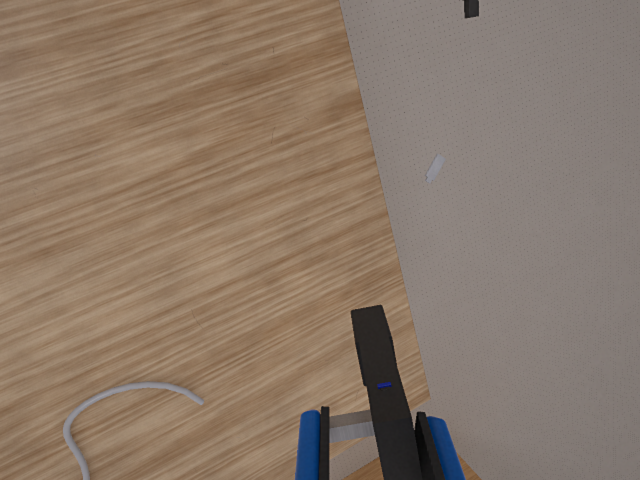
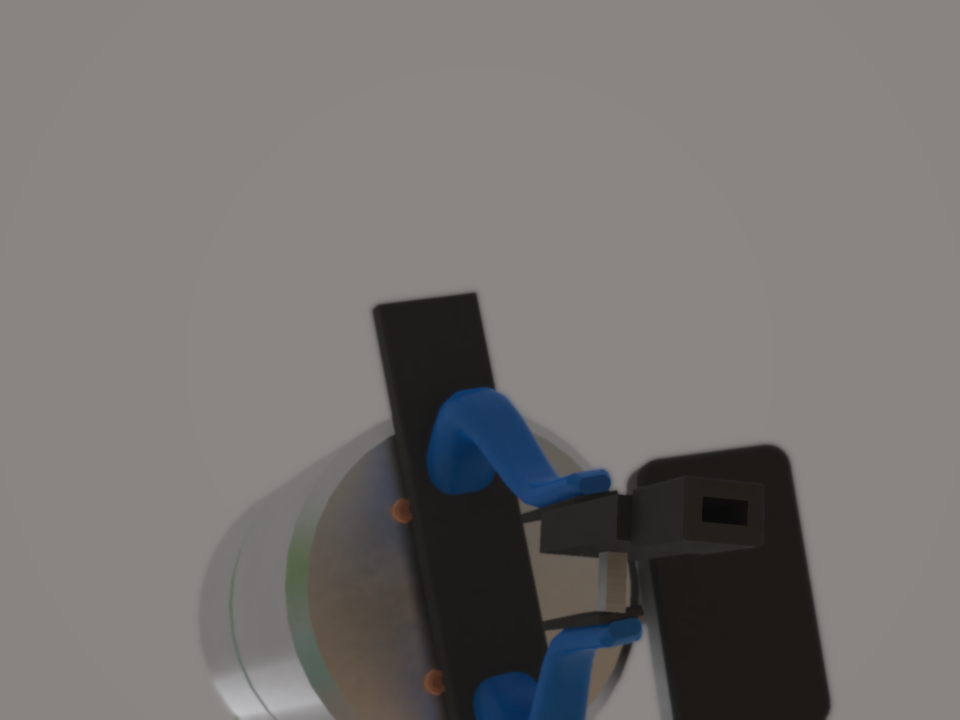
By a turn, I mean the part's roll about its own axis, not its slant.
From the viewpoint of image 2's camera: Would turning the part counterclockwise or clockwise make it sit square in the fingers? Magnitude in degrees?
counterclockwise, 15°
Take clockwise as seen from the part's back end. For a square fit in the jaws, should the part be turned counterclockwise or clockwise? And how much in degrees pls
clockwise, 15°
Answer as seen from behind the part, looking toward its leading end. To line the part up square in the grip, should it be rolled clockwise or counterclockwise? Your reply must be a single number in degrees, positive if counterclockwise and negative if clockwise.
-15
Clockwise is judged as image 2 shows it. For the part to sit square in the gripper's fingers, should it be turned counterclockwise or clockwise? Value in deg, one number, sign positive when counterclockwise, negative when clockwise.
+15
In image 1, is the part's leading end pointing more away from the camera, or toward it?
away
